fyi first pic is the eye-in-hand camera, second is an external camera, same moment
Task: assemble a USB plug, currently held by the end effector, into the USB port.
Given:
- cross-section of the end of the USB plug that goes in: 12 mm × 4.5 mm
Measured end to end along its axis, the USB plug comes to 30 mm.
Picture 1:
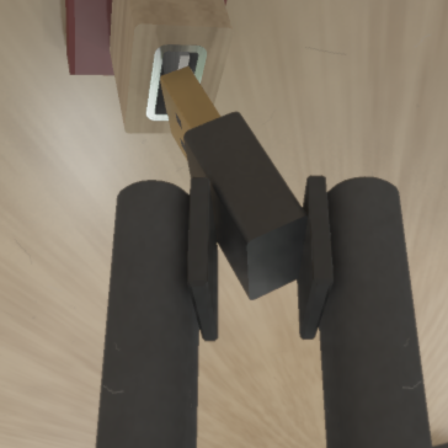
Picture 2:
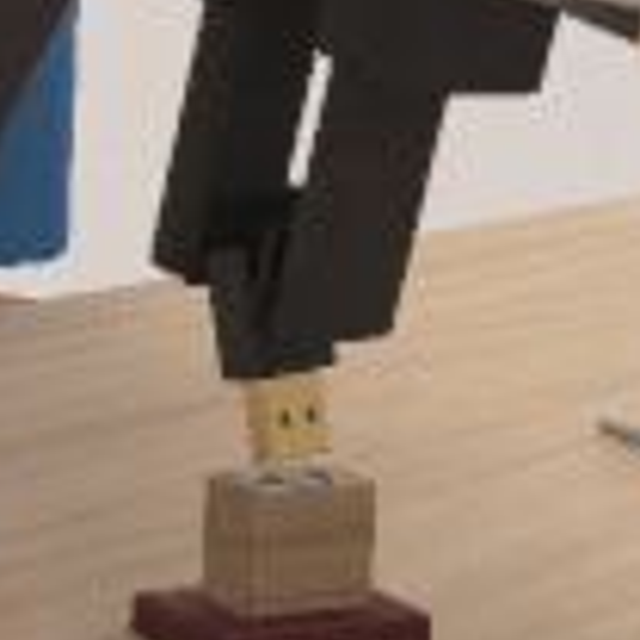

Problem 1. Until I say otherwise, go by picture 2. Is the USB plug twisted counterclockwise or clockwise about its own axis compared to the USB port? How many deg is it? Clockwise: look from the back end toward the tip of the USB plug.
Counterclockwise, 15°
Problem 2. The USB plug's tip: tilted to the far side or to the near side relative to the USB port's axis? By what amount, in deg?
Near side, 8°
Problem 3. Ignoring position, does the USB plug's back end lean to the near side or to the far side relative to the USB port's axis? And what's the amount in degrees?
Far side, 8°
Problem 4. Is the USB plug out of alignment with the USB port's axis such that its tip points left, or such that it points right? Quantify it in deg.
Right, 11°
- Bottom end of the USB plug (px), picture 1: (179, 101)
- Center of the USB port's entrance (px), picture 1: (175, 85)
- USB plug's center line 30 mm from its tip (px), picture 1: (275, 260)
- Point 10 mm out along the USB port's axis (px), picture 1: (188, 137)
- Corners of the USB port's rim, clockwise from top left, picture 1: (163, 50), (199, 52), (185, 114), (153, 115)
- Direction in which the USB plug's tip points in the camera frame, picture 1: [-0.46, -0.80, 0.39]
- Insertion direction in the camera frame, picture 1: [-0.23, -0.89, 0.40]
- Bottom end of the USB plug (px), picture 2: (292, 458)
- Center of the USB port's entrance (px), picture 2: (291, 479)
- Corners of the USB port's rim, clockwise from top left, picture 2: (244, 478), (320, 472), (338, 480), (262, 486)
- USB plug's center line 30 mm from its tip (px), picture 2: (262, 247)
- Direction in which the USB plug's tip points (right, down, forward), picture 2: [0.14, 0.99, 0.08]
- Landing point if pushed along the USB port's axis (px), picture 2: (291, 479)
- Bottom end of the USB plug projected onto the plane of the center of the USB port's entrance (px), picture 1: (175, 85)
